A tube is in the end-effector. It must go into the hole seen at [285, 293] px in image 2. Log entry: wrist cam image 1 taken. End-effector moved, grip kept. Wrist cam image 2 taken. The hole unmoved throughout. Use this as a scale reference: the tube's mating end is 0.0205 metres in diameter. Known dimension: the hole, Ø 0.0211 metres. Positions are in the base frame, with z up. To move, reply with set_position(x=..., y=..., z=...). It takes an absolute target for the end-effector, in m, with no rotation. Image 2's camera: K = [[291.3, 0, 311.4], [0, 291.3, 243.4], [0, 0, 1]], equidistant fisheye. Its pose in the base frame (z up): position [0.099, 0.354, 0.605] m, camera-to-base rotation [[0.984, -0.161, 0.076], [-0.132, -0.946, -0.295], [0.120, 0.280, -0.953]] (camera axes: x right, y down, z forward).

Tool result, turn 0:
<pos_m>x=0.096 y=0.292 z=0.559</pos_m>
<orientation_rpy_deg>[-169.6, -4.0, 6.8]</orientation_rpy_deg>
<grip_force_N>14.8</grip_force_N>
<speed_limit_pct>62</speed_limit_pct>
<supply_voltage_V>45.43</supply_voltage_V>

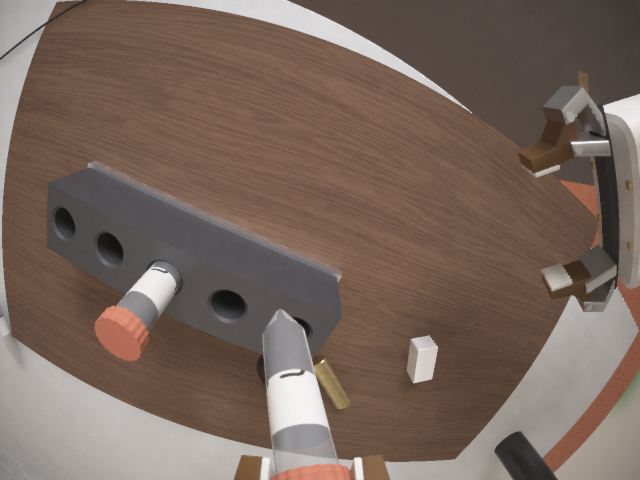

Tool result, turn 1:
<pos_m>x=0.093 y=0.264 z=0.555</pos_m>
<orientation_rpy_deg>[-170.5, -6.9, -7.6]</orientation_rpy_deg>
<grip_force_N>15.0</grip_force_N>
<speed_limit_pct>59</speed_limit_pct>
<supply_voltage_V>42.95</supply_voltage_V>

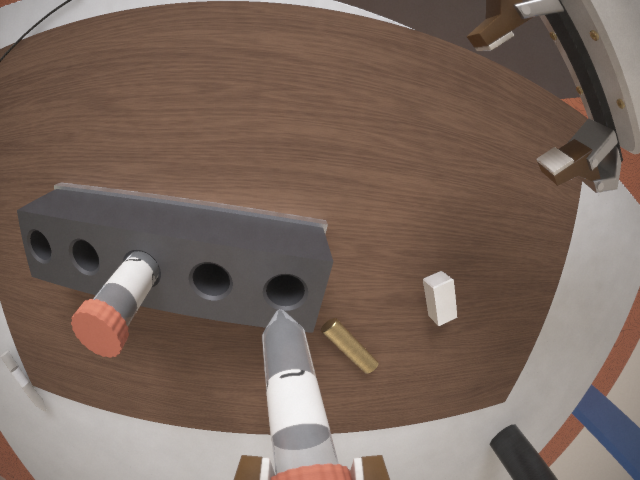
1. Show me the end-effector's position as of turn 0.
x=0.096 y=0.292 z=0.559
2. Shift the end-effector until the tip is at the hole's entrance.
set_position(x=0.097, y=0.271, z=0.547)
